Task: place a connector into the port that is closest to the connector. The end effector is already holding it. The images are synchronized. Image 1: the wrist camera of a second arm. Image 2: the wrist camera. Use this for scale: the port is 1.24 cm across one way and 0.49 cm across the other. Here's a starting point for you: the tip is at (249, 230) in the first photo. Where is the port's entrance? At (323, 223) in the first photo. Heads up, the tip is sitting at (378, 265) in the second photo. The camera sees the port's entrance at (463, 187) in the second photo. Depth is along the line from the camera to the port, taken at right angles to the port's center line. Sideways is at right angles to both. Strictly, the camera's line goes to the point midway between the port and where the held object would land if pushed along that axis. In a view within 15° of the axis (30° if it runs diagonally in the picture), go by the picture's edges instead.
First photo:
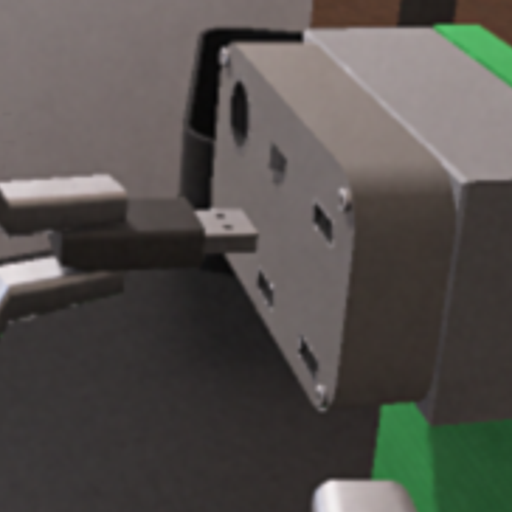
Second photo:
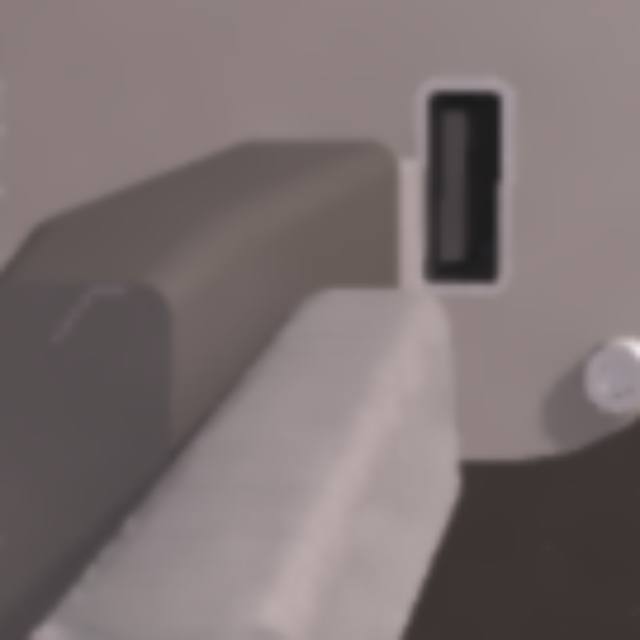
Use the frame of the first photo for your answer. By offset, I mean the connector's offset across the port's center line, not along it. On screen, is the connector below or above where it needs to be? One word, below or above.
below
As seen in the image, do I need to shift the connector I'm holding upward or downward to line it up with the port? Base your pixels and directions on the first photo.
upward
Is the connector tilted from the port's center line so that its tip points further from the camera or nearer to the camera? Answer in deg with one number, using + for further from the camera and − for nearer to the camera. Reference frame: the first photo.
2
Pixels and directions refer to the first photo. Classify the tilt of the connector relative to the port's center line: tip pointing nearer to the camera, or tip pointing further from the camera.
further
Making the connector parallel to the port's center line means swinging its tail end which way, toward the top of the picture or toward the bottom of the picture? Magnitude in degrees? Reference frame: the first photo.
1 deg down
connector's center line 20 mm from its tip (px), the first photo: (156, 233)
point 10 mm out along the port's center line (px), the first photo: (278, 225)
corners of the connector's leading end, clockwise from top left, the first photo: (242, 209), (259, 233), (256, 253), (239, 228)
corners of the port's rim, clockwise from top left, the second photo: (427, 90), (503, 91), (499, 285), (422, 284)
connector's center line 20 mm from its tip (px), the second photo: (258, 347)
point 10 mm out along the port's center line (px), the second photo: (416, 210)
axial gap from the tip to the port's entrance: 17 mm
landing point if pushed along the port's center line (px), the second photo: (462, 219)
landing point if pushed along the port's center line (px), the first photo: (326, 227)
